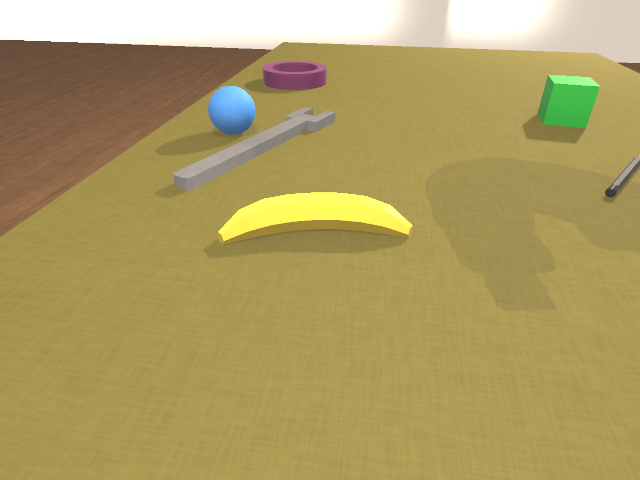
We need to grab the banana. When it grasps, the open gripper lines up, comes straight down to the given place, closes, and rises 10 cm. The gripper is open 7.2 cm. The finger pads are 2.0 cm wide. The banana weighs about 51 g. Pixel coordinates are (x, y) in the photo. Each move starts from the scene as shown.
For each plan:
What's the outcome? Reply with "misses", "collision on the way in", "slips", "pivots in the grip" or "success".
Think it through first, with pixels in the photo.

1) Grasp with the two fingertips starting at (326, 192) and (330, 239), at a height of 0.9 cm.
Way in: clear.
The fingers overlap it by 1.5 cm from their tips.
Width at the pads: 2.7 cm
Once gripped, the pads press on it head-on.
Weight: about 51 g
Center of mass: (315, 215), 1.3 cm horizontally from the middle of where it's gripped
The pads can hold that.
Answer: success

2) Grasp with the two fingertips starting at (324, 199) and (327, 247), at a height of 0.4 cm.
Way in: clear.
The fingers overlap it by 2.0 cm from their tips.
Width at the pads: 2.7 cm
Once gripped, the pads press on it head-on.
Weight: about 51 g
Center of mass: (315, 215), 0.7 cm horizontally from the middle of where it's gripped
The pads can hold that.
Answer: success

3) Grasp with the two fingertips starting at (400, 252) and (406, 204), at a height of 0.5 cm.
Way in: clear.
The fingers overlap it by 1.3 cm from their tips.
Width at the pads: 2.0 cm
Once gripped, the pads press on it about 20° from head-on.
Weight: about 51 g
Center of mass: (315, 215), 6.3 cm horizontally from the middle of where it's gripped
The pads can hold that.
Answer: success
